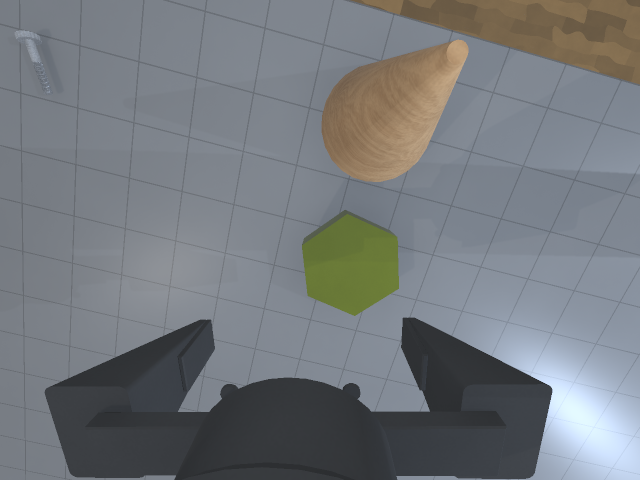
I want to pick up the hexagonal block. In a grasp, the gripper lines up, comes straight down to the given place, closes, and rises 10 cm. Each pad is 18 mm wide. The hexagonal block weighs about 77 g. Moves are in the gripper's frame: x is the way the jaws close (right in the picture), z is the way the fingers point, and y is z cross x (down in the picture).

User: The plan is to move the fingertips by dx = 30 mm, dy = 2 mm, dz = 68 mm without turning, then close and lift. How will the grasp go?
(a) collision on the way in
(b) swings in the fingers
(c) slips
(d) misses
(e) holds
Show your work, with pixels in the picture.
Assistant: Open fingertips: [288, 285] and [417, 283]
Their height above the table: 14 mm
Way in: clear.
The fingers overlap it by 9 mm from their tips.
Width at the pads: 67 mm
Once gripped, the pads press on it head-on.
Weight: about 77 g
Center of mass: [349, 262], 16 mm horizontally from the middle of where it's gripped
The pads can hold that.
Answer: e
